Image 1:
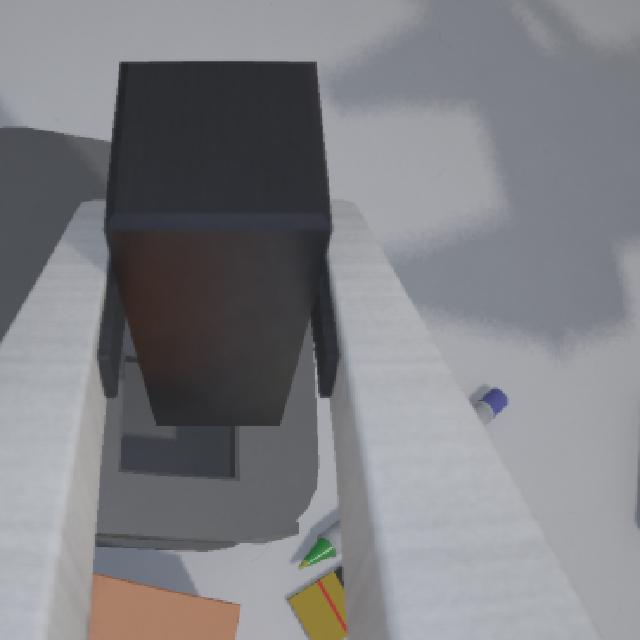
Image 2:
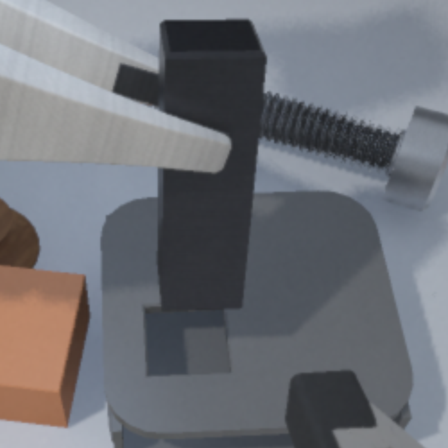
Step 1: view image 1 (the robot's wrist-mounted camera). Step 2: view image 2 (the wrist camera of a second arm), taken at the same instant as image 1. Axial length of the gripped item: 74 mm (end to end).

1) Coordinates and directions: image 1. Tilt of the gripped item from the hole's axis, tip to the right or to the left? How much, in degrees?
Right, 18°
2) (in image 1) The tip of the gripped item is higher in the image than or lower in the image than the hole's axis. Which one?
Higher
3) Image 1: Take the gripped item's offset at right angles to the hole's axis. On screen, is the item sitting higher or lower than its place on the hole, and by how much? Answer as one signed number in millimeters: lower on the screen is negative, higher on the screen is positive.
+2.2 mm
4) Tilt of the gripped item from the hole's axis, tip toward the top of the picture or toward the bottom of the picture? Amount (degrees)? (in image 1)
Down, 1°
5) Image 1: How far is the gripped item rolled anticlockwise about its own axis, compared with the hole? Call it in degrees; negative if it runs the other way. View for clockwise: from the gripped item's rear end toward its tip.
0
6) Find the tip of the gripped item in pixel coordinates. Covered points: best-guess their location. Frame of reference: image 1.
(218, 370)
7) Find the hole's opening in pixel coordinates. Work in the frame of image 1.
(180, 416)
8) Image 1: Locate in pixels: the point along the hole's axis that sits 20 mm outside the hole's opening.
(207, 391)
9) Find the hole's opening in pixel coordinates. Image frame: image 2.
(187, 337)
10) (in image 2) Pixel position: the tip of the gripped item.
(198, 288)
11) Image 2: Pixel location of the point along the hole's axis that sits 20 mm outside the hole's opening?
(189, 303)
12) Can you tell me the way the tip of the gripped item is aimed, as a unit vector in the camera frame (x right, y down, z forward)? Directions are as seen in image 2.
[0.00, 0.75, 0.66]
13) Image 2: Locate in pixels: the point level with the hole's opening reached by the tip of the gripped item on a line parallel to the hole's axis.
(193, 336)
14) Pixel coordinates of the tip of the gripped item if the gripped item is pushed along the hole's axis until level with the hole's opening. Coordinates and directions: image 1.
(180, 406)
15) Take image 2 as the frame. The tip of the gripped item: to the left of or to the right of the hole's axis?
Right
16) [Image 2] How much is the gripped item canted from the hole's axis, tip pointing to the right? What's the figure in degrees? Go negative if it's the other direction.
+1
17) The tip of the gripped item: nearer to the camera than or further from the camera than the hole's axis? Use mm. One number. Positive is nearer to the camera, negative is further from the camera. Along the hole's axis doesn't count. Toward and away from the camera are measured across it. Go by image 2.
-0.5
